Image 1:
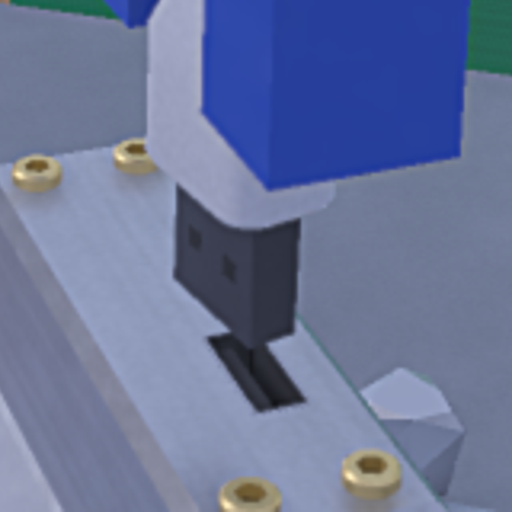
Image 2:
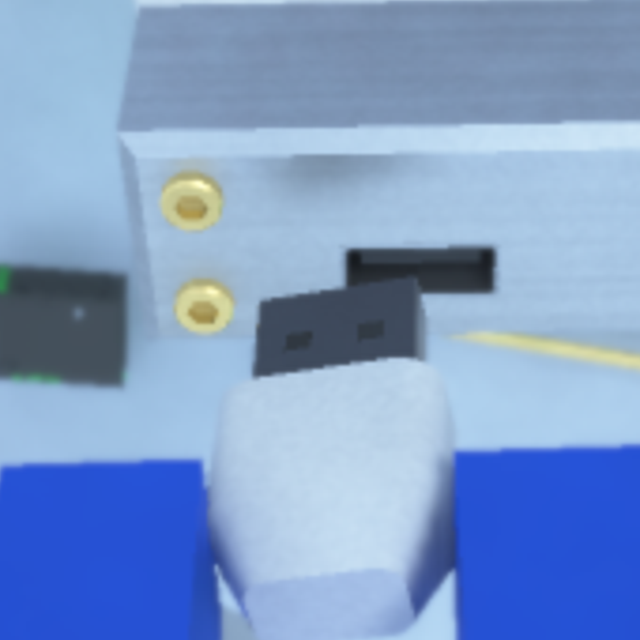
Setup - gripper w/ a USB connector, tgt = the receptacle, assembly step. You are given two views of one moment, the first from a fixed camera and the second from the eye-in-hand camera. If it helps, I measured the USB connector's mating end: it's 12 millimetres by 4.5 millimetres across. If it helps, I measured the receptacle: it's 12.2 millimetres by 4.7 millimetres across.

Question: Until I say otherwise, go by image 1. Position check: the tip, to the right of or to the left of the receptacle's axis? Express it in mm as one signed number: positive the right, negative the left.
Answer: -2.0

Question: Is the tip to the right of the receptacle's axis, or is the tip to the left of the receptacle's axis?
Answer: left

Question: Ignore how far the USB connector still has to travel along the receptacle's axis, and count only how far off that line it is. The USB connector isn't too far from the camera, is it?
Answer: No, it isn't.

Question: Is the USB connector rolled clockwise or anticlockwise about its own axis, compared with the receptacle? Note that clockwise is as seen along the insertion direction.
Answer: anticlockwise

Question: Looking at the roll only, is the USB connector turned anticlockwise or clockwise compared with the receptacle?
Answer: anticlockwise

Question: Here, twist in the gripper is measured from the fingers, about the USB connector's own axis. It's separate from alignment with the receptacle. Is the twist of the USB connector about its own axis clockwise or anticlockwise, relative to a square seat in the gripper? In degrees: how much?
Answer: 10° anticlockwise
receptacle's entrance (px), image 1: (255,369)
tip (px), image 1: (233,307)
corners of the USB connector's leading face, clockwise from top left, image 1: (171,280), (217,265), (296,336), (249,352)
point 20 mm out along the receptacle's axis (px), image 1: (263,161)
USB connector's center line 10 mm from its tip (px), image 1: (237,199)
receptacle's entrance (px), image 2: (420,270)
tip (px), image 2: (343,309)
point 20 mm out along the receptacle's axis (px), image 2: (424,440)
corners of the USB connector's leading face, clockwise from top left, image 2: (258,298), (416,274), (427,320), (272,343)
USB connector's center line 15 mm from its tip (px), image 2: (336,447)
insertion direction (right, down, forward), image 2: [-0.01, -0.68, 0.73]
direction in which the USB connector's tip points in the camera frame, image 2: [0.00, -0.68, 0.73]
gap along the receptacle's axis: 10.5 mm
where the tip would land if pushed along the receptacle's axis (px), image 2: (345,224)
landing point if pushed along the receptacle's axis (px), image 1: (229,418)
